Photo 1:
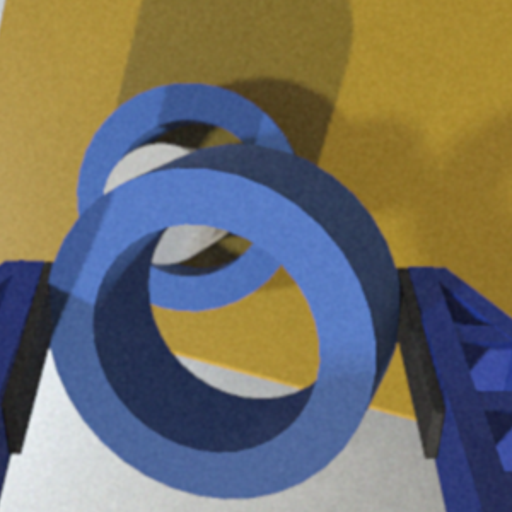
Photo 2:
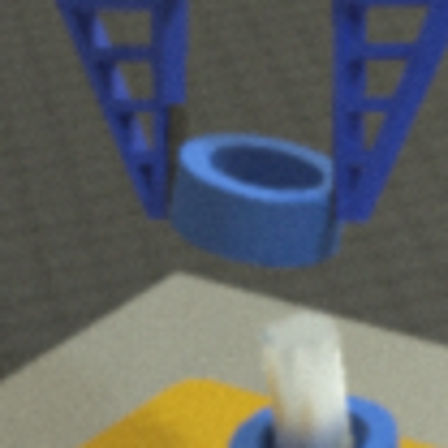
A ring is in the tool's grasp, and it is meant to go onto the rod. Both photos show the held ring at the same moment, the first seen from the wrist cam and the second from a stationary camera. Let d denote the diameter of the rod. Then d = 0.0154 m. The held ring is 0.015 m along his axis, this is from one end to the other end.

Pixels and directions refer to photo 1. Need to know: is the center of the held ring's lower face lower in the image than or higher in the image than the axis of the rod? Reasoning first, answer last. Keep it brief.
Leading end at x=247, y=299, rod at x=161, y=204
Gap along the axis ≈ 16.8 mm
Pushed straight on, it lands at x=257, y=282
Its miss has a component of 77.5 px down in the image
Scale that way ≈ 7.68 px/mm
Offset = 77.5 / 7.68 = 10.1 mm
Answer: Lower
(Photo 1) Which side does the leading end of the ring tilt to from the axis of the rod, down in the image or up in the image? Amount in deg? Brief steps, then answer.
Leading end at x=247, y=299
10 mm back along its center line: x=217, y=328
If it were straight, that would be at x=240, y=311
The difference has a component of 17.5 px down in the image
At about 9.48 px/mm, that's 17.5 / 9.48 = 1.8 mm
Its rear end leans asin(1.8 / 10) = 10° that way, so its leading end points up in the image
Answer: 10° up
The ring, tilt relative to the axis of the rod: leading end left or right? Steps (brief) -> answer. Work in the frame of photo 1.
Leading end at x=247, y=299
10 mm back along its center line: x=217, y=328
If it were straight, that would be at x=240, y=311
The difference has a component of 23.2 px left
At about 9.55 px/mm, that's 23.2 / 9.55 = 2.4 mm
Its rear end leans asin(2.4 / 10) = 14° that way, so its leading end points right
Answer: Right
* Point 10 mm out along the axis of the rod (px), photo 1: x=147, y=207
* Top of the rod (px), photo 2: x=298, y=331
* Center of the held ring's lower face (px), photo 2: x=254, y=231
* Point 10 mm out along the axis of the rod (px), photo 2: x=292, y=288
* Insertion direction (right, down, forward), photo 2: [0.03, 0.89, 0.45]
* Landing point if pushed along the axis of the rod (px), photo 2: x=264, y=302
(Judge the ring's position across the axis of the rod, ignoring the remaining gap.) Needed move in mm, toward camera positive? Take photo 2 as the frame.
14.9 mm
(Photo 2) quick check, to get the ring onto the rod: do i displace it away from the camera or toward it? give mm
toward the camera, 14.9 mm
